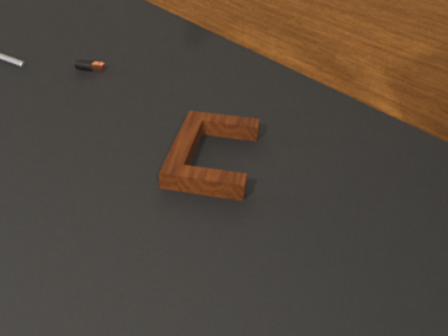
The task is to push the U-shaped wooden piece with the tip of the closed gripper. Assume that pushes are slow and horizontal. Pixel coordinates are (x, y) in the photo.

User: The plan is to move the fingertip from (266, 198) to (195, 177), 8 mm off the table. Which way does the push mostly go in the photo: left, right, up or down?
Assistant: left

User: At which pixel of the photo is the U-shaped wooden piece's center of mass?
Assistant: (203, 149)

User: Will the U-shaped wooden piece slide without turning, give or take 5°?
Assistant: No
